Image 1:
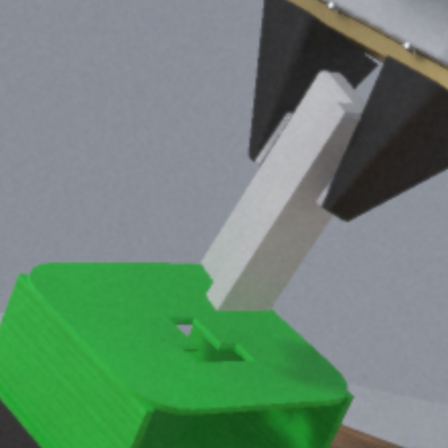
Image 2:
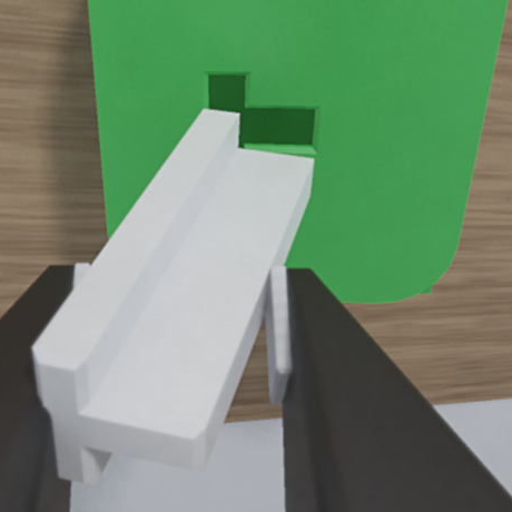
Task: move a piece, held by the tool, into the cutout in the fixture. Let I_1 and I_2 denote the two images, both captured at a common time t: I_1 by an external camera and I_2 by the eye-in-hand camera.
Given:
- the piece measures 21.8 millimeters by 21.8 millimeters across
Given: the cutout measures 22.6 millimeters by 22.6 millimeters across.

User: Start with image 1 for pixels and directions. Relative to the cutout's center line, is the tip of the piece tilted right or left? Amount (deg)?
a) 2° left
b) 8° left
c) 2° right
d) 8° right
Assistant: b

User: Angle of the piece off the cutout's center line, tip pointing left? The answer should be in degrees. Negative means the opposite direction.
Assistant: +8

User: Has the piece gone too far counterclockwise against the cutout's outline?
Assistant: No

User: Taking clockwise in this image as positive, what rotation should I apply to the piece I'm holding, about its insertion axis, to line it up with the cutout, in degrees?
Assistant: -2°

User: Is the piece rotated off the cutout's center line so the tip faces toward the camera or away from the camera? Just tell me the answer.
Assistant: away

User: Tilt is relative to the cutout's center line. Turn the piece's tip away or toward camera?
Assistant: toward

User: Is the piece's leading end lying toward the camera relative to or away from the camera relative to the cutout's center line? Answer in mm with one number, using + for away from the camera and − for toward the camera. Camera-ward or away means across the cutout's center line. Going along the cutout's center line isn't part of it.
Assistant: -0.3
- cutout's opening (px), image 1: (203, 339)
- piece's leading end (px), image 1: (224, 288)
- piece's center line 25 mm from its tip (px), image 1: (263, 229)
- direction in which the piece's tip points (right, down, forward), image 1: [-0.43, 0.74, 0.51]
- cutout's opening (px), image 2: (260, 129)
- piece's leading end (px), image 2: (257, 167)
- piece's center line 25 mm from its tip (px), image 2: (225, 229)
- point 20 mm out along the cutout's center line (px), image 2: (257, 171)
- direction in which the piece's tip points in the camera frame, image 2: [0.28, -0.58, 0.77]
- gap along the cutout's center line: 19.1 mm
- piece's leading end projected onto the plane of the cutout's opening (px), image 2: (260, 127)
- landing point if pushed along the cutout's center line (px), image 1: (202, 339)
